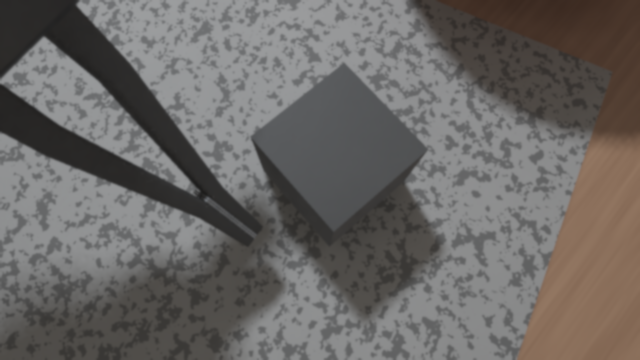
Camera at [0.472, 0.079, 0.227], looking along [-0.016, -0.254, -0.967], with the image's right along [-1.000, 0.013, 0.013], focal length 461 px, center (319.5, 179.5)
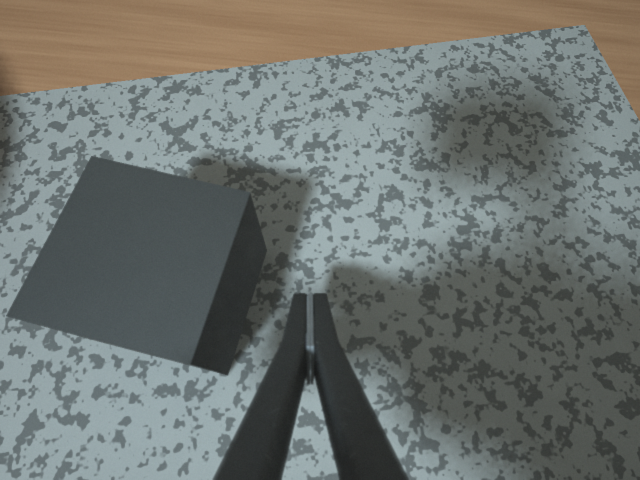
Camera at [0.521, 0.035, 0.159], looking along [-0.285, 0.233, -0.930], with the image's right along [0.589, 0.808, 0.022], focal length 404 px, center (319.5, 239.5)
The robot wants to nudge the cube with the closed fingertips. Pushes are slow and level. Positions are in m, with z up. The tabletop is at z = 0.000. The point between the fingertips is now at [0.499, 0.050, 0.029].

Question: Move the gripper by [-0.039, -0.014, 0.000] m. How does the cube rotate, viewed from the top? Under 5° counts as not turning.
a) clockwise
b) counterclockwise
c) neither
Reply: b

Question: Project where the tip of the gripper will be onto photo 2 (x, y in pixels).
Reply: [210, 240]

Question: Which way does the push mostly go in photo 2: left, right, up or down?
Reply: left

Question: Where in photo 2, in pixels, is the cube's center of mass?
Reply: [166, 275]

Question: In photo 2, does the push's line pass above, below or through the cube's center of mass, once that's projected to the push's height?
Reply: Above it

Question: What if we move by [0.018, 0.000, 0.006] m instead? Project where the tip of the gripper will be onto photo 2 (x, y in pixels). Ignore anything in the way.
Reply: [344, 353]

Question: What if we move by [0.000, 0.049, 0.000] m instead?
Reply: [424, 227]

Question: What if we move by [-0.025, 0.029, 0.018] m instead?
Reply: [338, 180]
